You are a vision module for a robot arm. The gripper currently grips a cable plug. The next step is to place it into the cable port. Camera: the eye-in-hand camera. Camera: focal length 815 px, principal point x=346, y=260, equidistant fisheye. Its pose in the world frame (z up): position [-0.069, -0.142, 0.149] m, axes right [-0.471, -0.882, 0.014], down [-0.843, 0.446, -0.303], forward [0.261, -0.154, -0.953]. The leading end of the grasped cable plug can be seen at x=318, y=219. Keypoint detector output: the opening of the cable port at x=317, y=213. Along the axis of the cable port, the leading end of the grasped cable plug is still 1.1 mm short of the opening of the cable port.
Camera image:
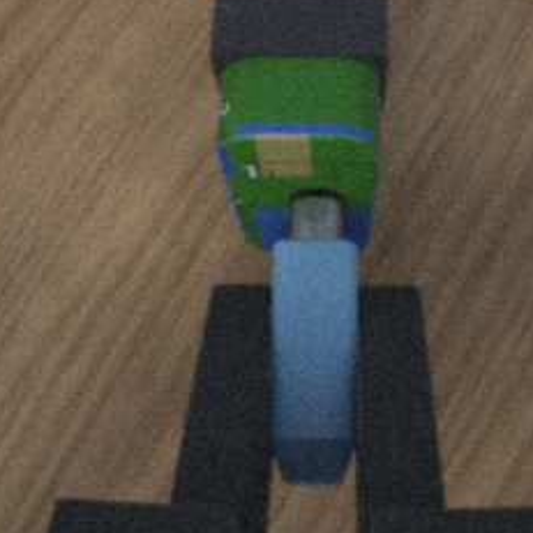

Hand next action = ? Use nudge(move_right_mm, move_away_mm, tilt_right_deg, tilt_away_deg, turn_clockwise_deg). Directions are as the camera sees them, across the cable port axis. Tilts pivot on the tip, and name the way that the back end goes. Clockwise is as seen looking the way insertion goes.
nudge(-0.1, 0.0, 0, 0, 0)

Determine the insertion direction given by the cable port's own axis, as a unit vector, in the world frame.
[0.88, -0.48, 0.00]

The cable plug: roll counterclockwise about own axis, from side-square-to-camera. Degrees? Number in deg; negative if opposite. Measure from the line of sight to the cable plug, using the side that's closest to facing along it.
2

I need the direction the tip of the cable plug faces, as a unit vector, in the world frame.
[0.88, -0.48, 0.00]

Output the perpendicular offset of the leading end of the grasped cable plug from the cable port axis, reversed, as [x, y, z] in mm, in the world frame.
[0.0, 0.0, 0.0]

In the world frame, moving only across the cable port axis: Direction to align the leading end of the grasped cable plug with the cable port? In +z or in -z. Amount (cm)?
0.0 cm

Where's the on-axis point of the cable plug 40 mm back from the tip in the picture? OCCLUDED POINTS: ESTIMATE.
x=314, y=464

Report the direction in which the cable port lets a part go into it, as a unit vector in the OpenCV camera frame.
[0.01, -0.95, 0.30]

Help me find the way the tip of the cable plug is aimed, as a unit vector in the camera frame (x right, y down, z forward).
[0.01, -0.95, 0.30]

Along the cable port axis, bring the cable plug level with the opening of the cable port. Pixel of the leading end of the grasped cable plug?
x=318, y=213

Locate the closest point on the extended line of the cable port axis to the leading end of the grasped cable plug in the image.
x=317, y=219

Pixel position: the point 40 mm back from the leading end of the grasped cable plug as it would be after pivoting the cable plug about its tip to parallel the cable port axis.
x=314, y=464

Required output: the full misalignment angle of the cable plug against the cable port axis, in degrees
0°
